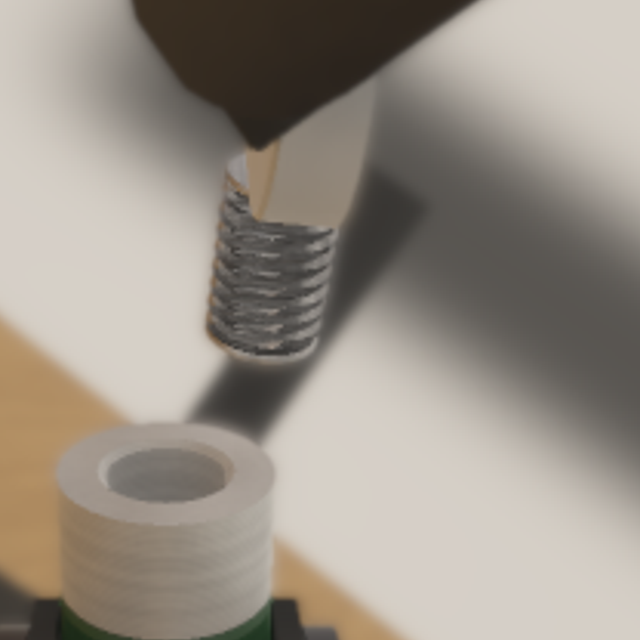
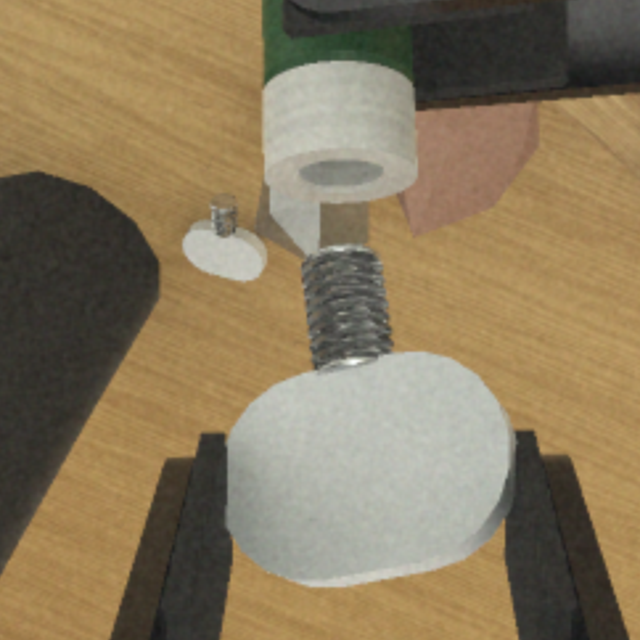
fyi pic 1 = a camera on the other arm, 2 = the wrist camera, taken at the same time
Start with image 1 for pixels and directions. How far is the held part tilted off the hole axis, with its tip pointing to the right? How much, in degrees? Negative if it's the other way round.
-6
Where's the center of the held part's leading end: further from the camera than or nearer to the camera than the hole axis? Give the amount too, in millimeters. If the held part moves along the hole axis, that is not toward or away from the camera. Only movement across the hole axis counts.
Nearer, 1.5 mm
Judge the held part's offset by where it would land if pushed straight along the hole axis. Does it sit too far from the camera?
No.
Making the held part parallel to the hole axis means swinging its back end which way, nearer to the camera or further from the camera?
Further
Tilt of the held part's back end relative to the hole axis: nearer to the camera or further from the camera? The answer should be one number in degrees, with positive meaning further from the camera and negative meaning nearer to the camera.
-7
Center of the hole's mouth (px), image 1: [166, 469]
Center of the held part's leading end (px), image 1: [260, 336]
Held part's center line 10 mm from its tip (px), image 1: [281, 197]
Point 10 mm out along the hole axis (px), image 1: [166, 338]
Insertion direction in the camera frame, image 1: [0.00, 0.89, 0.45]
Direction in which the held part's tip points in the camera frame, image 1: [-0.10, 0.83, 0.56]
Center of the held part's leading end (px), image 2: [341, 260]
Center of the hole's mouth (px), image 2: [341, 177]
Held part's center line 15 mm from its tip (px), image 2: [360, 411]
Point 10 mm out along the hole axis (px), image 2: [344, 271]
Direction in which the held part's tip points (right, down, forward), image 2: [-0.13, -0.91, 0.40]
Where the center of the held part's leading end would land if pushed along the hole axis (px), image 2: [337, 153]
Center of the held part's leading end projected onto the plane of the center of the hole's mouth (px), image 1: [255, 481]
